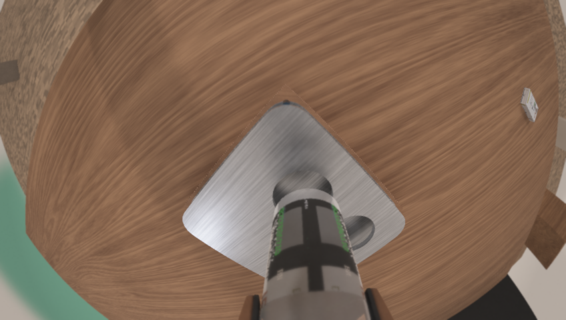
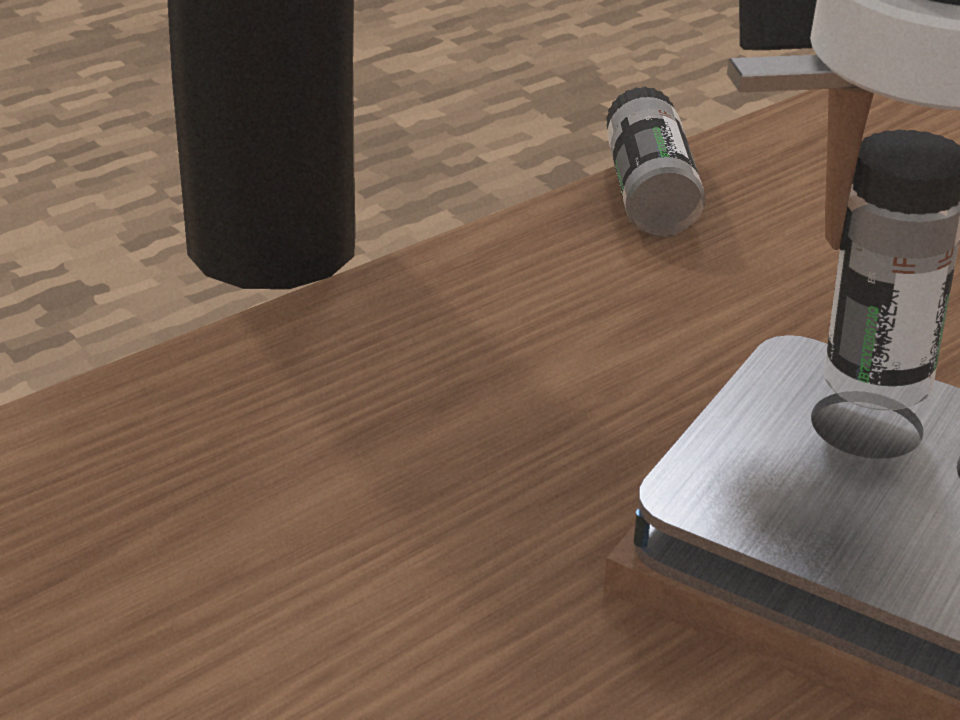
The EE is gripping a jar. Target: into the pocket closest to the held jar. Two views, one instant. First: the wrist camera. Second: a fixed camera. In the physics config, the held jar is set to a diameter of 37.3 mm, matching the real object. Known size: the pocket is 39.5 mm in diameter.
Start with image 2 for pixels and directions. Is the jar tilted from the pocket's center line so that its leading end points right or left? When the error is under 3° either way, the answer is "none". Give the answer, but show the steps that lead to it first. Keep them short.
Leading end at (877, 382)
50 mm back along its center line: (896, 259)
If it were straight, that would be at (902, 260)
The difference has a component of 6.2 px left
At about 3.11 px/mm, that's 6.2 / 3.11 = 2.0 mm
Its rear end leans asin(2.0 / 50) = 2° that way, so its leading end points right
=> none
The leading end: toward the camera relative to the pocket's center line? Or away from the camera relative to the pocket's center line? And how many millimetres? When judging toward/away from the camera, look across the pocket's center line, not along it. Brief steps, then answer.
Image 2: leading end at (877, 382), pocket at (866, 423)
Image 1: leading end at (307, 214), pocket at (303, 197)
Let g be the gap along the axis, d the offset away from image 2's camera, and s the offset to the right in image 2
s ≈ 0.7 mm
In image 2 it looks 15.1 mm out along the axis: 0.81 g + 0.59 d = 15.1
In image 1 it looks 10.0 mm out along the axis: 0.56 g - 0.65 d + 0.51 s = 10.0
Solving: g = 18.1 mm, d = 0.8 mm
=> away, 0.8 mm
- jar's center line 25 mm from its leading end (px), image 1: (309, 246)
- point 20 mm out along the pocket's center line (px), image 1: (305, 217)
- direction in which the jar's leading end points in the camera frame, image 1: [0.05, -0.38, 0.93]
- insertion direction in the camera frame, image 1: [0.01, -0.39, 0.92]
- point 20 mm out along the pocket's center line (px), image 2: (876, 378)
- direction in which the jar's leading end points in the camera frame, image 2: [0.02, 0.82, 0.57]
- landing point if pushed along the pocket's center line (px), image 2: (869, 423)
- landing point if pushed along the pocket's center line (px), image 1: (304, 197)
